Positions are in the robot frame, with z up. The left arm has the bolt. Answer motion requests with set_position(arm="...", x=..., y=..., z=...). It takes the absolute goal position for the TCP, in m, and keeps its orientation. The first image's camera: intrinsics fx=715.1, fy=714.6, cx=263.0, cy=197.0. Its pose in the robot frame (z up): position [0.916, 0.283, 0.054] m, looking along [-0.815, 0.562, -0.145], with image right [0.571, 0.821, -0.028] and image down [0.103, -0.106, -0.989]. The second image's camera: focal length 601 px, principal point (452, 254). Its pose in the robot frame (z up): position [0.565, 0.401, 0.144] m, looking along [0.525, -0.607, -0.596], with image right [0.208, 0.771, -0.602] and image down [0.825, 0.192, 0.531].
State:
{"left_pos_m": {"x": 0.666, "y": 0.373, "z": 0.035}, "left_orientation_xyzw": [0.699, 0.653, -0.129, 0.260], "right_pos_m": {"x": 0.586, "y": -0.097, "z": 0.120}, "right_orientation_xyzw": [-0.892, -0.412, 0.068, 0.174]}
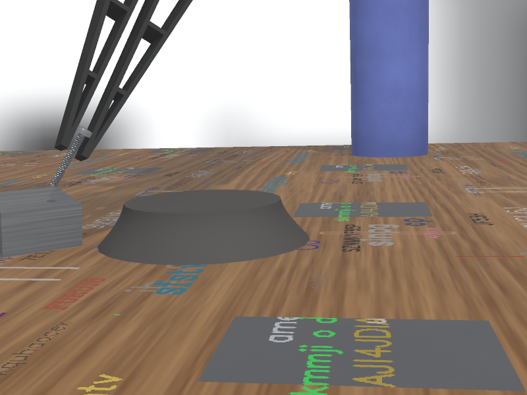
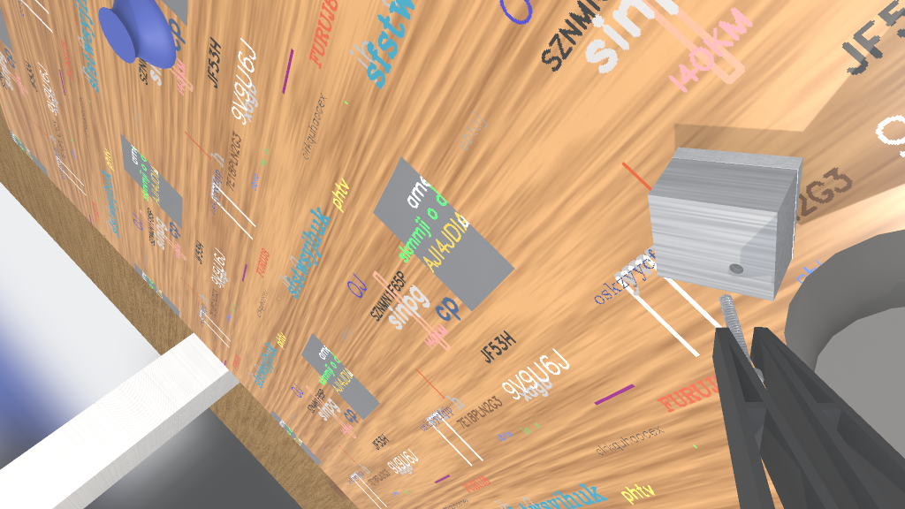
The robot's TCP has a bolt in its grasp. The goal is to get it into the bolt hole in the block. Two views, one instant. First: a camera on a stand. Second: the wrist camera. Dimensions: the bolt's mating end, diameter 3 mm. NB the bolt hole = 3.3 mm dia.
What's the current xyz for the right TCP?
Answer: {"x": 0.586, "y": -0.097, "z": 0.120}
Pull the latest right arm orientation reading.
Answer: [-0.892, -0.412, 0.068, 0.174]
